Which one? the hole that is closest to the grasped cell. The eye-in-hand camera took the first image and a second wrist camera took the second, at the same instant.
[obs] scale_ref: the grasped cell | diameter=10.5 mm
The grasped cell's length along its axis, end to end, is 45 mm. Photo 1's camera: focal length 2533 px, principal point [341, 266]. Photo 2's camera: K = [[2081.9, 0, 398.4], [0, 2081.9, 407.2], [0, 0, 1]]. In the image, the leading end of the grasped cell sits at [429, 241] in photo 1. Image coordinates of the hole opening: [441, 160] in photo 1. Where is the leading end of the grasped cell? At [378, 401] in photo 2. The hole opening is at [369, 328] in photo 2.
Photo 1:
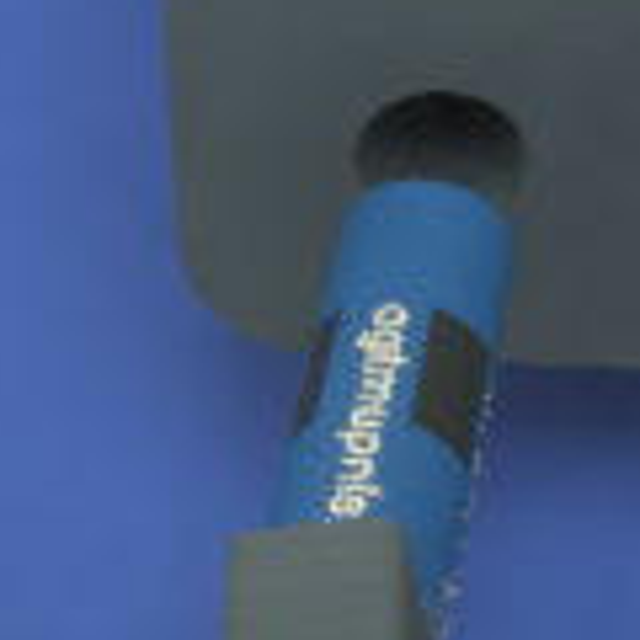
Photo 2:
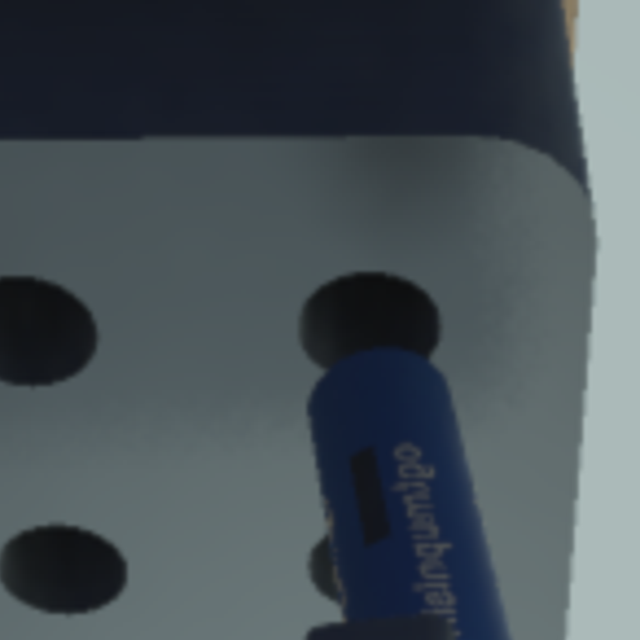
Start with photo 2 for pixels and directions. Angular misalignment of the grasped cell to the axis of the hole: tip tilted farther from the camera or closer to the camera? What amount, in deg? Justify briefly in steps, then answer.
Tip at [378, 401]
20 mm back along its center line: [419, 596]
If it were straight, that would be at [381, 604]
The difference has a component of 5.1 px closer to the camera
At about 10.38 px/mm, that's 5.1 / 10.38 = 0.5 mm
Its rear end leans asin(0.5 / 20) = 1° that way, so its tip points farther from the camera
=> Farther, 1 degree

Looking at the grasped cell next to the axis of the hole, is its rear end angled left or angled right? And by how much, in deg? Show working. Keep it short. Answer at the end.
Tip at [378, 401]
20 mm back along its center line: [419, 596]
If it were straight, that would be at [381, 604]
The difference has a component of 37.7 px right
At about 15.22 px/mm, that's 37.7 / 15.22 = 2.5 mm
Its rear end leans asin(2.5 / 20) = 7° that way, so its tip points left
=> Right, 7 degrees

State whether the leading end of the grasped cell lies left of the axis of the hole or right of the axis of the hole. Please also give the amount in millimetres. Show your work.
Tip at [378, 401], hole at [369, 328]
Gap along the axis ≈ 7.9 mm
Pushed straight in, it lands at [377, 331]
Its miss has a component of 7.5 px right
Scale that way ≈ 13.22 px/mm
Offset = 7.5 / 13.22 = 0.6 mm
=> Right, 0.6 mm
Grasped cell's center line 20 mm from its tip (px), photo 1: [373, 493]
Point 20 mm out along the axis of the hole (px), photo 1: [433, 391]
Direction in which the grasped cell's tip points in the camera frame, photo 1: [0.17, -0.69, 0.71]
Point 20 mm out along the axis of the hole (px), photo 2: [371, 515]
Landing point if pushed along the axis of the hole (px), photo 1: [432, 155]

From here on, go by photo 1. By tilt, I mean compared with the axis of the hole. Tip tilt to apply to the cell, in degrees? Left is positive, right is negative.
+7°

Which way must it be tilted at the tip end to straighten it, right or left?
left
